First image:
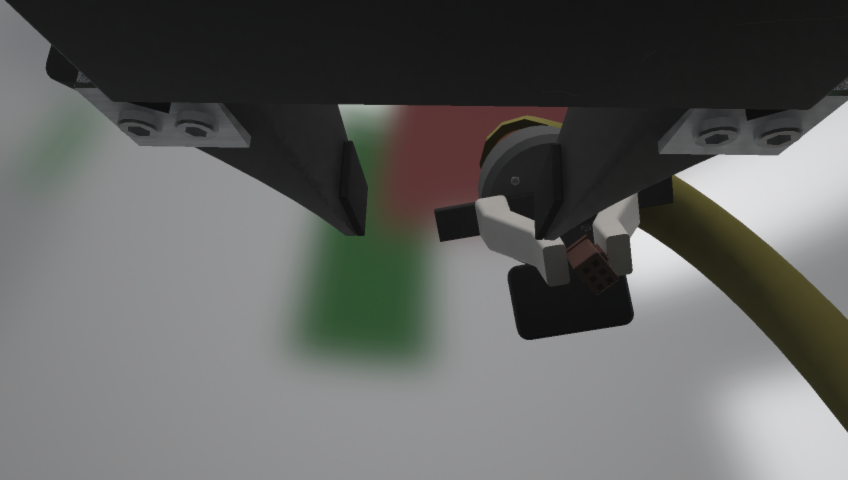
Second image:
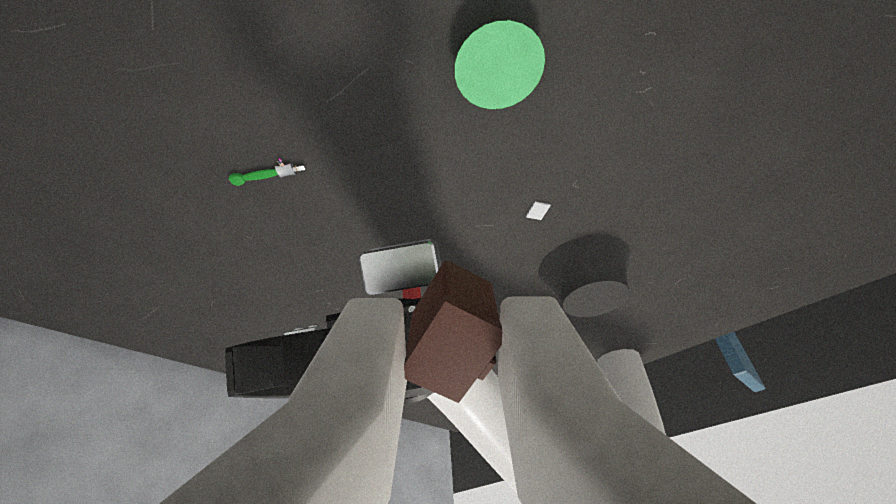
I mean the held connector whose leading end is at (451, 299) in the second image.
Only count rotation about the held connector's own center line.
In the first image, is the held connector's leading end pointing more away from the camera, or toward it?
toward

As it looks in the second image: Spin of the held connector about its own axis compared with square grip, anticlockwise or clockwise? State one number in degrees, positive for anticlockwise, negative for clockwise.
-30.3
